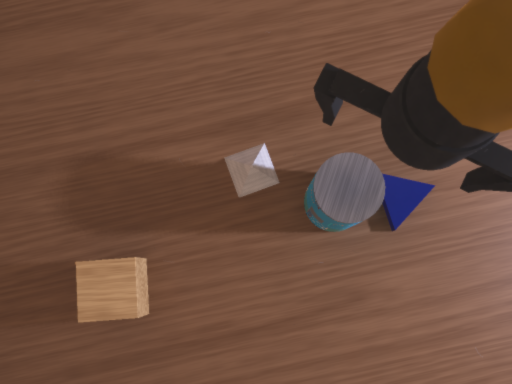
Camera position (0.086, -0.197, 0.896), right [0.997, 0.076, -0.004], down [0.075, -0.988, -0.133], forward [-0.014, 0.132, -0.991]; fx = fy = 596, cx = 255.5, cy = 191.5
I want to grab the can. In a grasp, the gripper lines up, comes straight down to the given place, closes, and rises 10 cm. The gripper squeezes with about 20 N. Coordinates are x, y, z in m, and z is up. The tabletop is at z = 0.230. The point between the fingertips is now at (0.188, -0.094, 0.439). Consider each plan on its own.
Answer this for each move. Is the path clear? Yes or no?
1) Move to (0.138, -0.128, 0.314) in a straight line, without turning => Yes
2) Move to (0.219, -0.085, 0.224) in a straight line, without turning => No
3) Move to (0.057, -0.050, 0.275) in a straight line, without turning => No
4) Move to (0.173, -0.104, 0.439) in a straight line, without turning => Yes
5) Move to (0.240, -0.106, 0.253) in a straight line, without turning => No
